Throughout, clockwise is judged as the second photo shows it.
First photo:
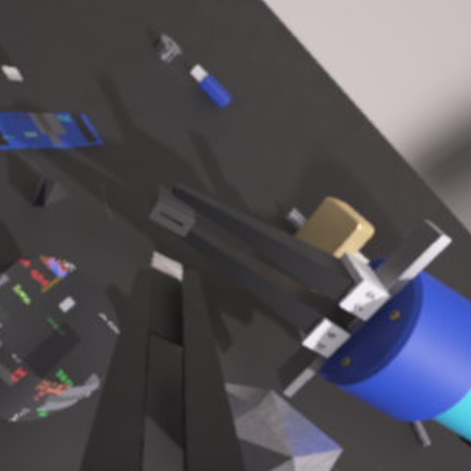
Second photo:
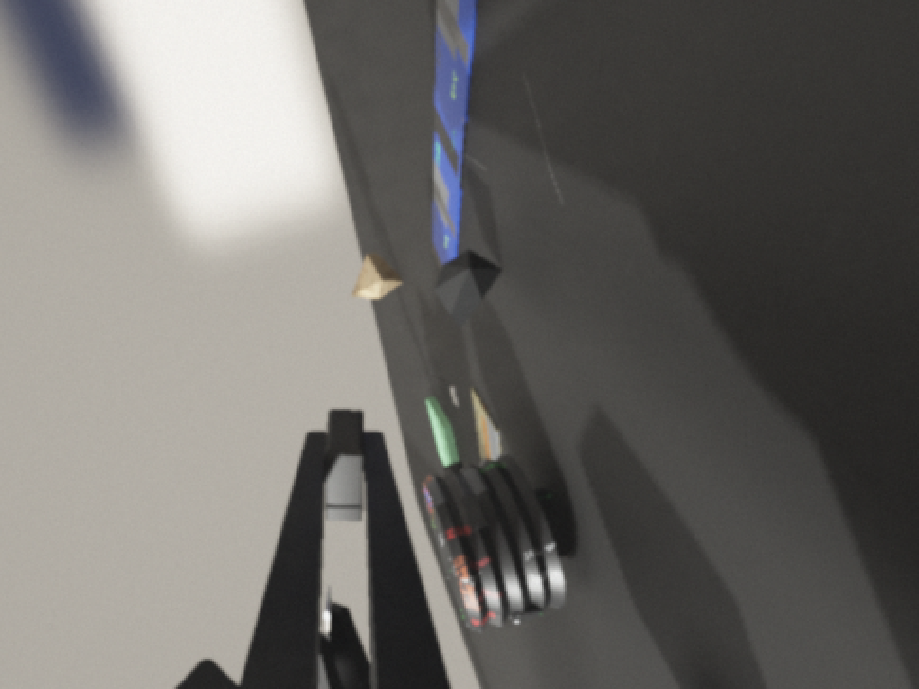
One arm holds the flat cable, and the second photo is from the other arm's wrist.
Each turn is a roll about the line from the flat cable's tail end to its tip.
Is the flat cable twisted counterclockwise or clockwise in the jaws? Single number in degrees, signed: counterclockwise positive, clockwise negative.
28
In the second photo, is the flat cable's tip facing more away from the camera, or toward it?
toward
